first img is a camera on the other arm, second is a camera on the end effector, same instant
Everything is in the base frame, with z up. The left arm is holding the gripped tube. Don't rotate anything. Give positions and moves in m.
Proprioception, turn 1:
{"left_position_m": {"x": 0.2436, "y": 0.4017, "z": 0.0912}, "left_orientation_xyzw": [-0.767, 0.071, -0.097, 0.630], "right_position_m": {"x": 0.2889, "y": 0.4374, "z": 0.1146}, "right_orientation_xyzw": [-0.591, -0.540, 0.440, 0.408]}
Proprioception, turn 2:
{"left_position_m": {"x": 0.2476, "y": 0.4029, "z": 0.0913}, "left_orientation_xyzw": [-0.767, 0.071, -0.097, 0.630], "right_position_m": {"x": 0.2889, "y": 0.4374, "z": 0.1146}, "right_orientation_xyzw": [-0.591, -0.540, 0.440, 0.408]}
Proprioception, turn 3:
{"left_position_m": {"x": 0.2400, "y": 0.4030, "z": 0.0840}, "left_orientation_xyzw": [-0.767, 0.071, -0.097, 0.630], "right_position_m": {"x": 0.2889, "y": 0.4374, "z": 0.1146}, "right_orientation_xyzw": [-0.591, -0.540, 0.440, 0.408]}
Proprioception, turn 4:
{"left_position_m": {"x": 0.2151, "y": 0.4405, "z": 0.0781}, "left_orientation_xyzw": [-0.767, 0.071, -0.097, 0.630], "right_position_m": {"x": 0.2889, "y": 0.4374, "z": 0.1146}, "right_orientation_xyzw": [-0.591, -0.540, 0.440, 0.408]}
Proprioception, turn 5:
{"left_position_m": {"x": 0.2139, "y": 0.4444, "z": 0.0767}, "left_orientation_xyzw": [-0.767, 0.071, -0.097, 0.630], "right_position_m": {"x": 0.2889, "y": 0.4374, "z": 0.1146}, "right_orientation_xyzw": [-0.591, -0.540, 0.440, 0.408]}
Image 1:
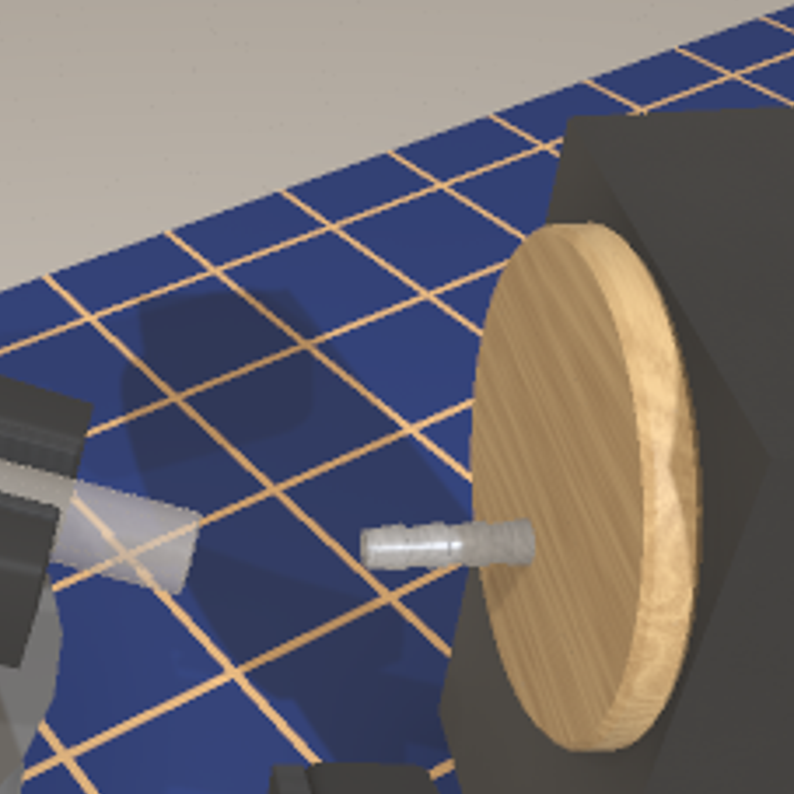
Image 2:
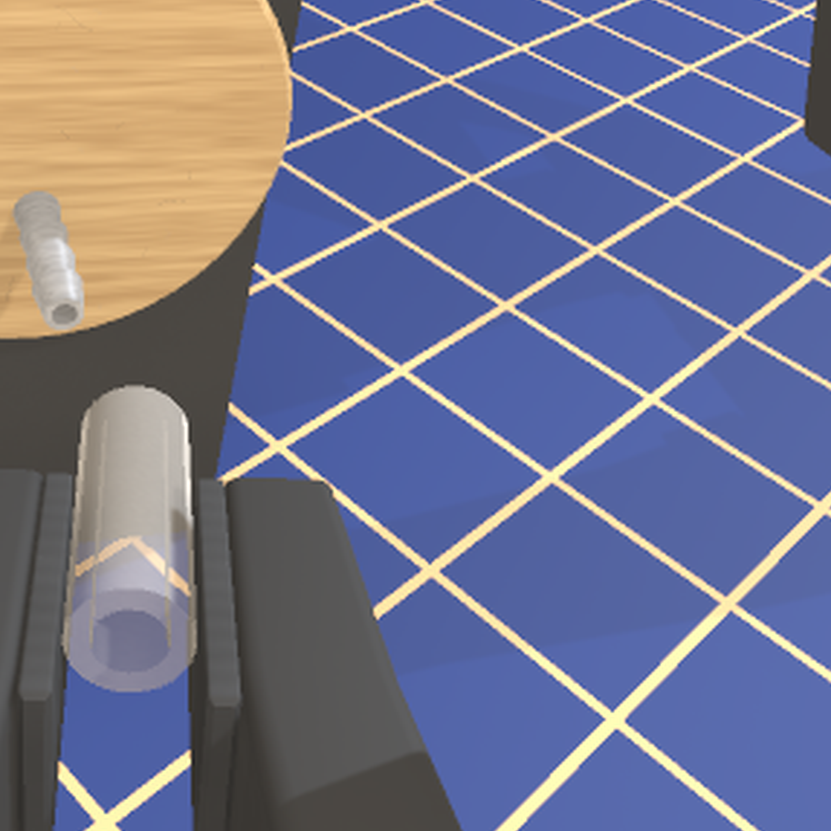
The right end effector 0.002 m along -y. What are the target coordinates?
{"x": 0.2889, "y": 0.4354, "z": 0.1146}
